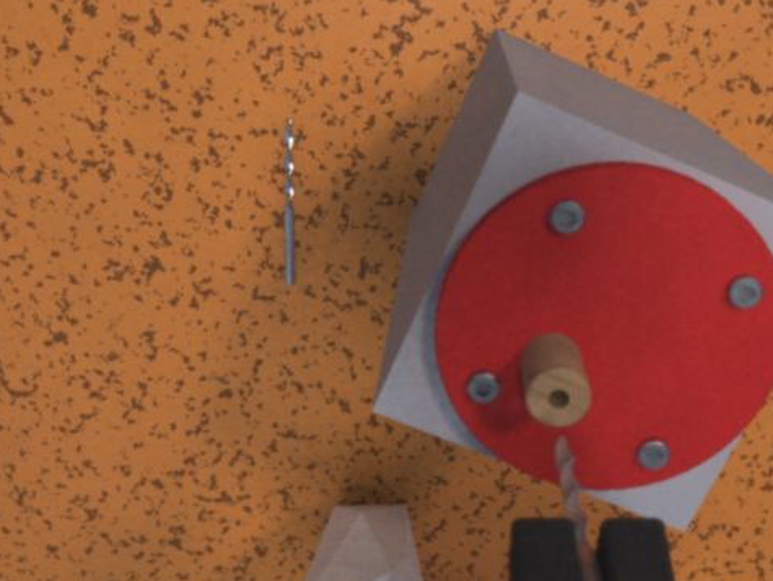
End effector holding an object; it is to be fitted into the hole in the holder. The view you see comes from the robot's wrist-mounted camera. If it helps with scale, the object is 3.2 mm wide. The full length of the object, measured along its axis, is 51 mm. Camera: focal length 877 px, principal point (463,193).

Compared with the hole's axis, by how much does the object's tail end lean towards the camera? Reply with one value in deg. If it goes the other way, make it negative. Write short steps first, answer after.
If it were straight, the object would be seen about 32° from end-on
It's seen about 30° from end-on
Its tail end leans 32 - 30 = 2° closer to the camera, so its leading end points farther from the camera
Final answer: 2
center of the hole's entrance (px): (558,399)
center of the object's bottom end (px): (562,444)
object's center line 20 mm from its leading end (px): (576,517)
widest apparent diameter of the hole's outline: 21 px
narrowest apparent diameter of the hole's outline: 19 px
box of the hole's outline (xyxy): [548, 389, 569, 408]
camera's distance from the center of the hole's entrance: 16.4 cm
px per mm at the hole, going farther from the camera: 4.9
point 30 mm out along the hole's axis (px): (579,500)
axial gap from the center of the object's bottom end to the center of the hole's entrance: 17.5 mm
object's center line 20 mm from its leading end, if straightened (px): (577,523)
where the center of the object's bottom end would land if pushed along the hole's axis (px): (552,391)
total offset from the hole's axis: 2.0 mm
